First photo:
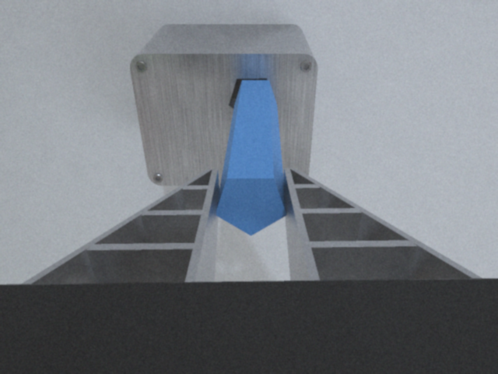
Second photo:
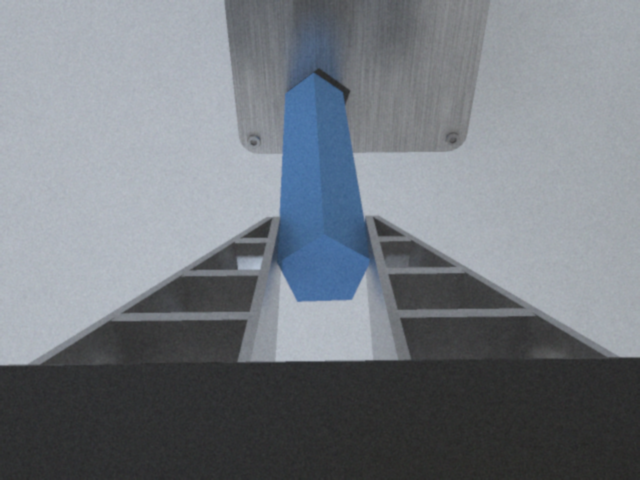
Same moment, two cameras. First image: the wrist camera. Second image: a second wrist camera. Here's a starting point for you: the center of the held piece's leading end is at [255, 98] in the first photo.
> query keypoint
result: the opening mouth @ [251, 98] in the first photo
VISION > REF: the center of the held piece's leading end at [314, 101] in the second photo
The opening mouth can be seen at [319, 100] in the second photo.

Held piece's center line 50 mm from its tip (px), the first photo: [253, 143]
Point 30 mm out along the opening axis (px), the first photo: [251, 125]
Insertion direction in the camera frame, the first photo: [0.00, -0.54, 0.84]
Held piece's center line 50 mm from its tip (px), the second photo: [318, 175]
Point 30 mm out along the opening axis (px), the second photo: [320, 136]
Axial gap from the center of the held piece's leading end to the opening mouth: 1 mm
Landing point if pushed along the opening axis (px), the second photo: [314, 101]
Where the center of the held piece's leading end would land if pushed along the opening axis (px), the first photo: [255, 97]

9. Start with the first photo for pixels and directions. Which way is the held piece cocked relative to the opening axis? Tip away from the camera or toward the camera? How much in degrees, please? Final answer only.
Away, 2.3 degrees

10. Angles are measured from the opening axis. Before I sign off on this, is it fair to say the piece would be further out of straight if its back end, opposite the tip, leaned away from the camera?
No

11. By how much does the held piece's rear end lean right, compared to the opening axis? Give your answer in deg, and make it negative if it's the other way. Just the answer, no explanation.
-1.1

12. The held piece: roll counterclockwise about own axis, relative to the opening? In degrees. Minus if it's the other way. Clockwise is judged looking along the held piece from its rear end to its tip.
0.3
